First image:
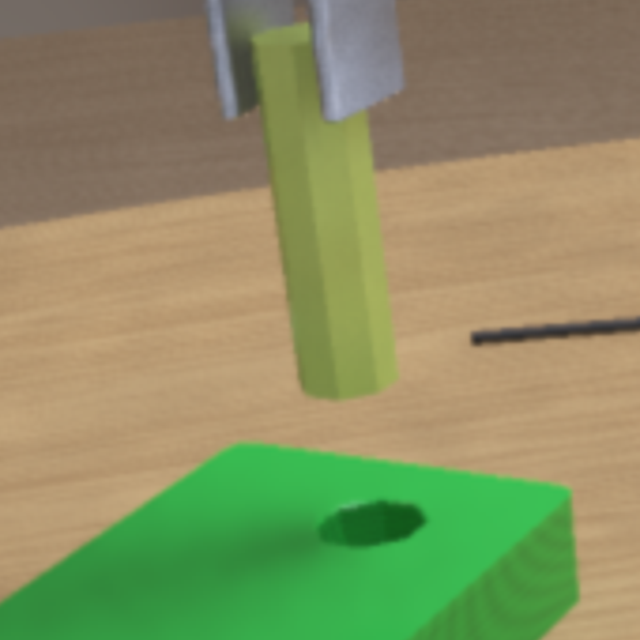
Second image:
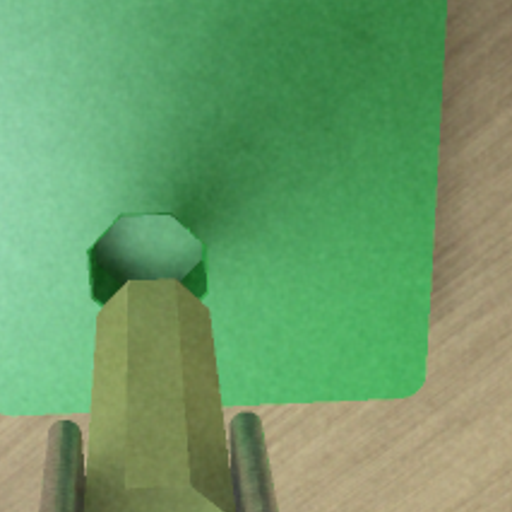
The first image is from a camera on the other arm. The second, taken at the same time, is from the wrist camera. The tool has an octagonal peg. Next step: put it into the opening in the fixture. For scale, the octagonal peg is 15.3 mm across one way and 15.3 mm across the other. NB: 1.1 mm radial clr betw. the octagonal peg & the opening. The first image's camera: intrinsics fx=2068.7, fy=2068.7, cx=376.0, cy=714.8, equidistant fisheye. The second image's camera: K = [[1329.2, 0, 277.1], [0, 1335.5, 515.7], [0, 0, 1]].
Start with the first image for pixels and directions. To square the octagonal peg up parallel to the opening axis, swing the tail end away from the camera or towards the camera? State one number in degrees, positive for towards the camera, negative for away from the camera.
0

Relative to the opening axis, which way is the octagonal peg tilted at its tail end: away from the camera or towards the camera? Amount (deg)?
0 degrees

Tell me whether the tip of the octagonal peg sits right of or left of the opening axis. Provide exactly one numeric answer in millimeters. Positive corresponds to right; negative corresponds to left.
-0.7

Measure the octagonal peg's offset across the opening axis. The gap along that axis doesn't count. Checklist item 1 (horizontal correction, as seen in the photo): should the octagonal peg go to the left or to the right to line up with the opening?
Right

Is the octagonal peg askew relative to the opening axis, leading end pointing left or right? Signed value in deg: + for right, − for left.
0
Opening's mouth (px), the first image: (371, 522)
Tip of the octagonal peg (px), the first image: (348, 381)
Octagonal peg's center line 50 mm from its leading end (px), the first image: (308, 82)
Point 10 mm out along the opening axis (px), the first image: (364, 467)
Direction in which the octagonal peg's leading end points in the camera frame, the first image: [0.12, 0.86, 0.50]
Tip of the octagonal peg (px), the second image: (154, 333)
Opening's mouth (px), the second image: (149, 272)
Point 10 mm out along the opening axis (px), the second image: (149, 295)
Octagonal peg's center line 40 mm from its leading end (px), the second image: (159, 470)
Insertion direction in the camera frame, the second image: [-0.09, -0.50, 0.86]
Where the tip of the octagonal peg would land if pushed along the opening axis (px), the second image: (152, 269)
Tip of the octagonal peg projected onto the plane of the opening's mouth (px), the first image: (367, 523)

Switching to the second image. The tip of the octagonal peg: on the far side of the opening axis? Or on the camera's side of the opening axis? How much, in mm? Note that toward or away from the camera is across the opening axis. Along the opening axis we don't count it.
Camera's side, 0.5 mm

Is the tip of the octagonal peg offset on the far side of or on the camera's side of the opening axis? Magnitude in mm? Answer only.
Camera's side, 0.5 mm
